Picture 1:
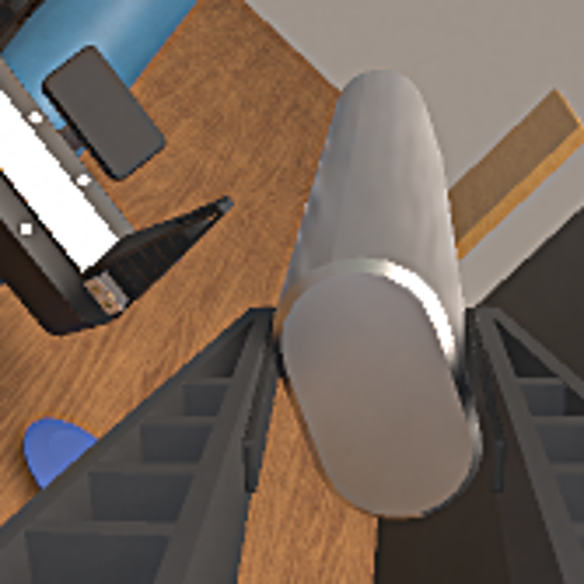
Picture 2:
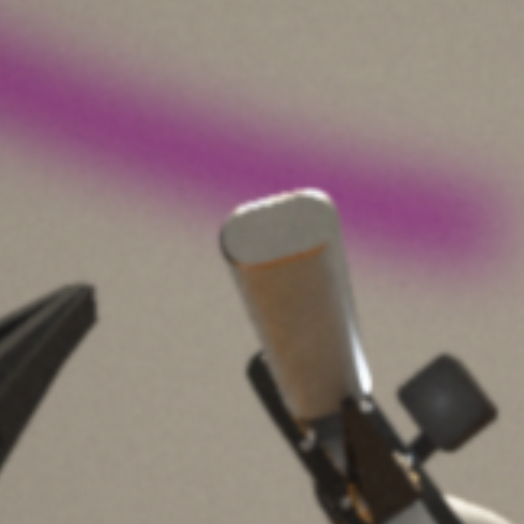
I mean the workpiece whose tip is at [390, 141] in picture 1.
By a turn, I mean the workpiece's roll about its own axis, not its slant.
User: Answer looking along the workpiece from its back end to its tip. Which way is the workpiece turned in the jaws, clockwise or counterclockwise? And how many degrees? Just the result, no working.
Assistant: counterclockwise, 18°
